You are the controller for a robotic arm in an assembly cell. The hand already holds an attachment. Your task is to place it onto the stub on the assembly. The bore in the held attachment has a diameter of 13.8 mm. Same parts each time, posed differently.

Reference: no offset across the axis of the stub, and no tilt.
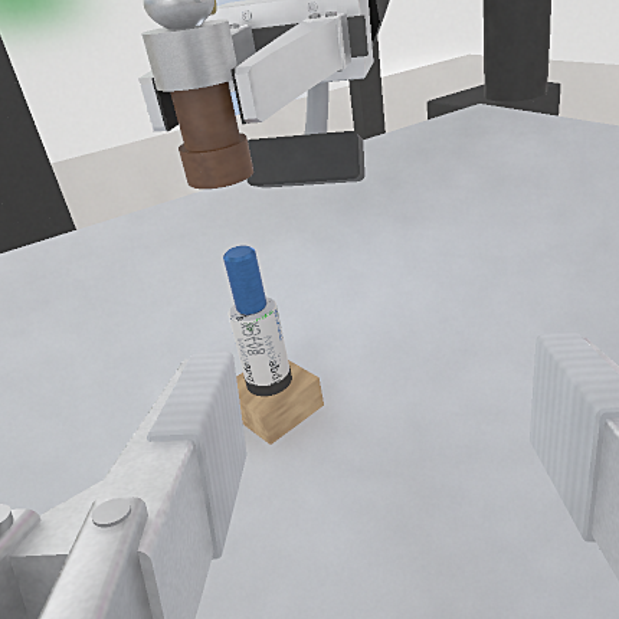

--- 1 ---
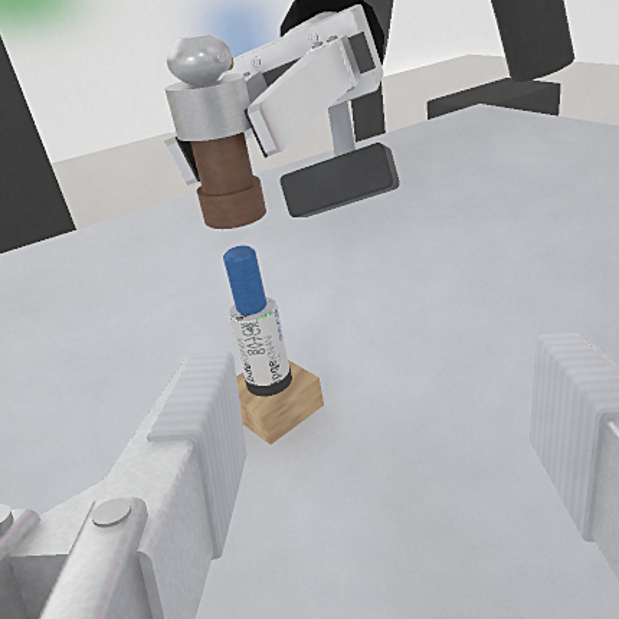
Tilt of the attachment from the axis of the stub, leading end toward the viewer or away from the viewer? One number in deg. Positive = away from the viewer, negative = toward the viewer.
-1

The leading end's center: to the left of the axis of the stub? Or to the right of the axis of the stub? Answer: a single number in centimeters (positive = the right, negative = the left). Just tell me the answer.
0.20
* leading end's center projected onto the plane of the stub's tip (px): (242, 244)

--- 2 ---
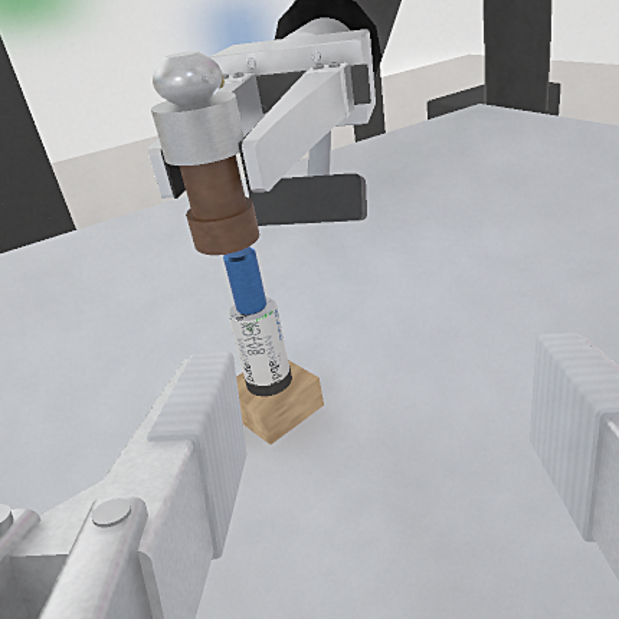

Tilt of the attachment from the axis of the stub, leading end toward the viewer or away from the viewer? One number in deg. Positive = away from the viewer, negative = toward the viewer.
0

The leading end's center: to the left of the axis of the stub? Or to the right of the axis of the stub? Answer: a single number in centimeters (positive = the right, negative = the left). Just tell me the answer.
-0.31
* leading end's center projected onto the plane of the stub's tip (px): (232, 261)
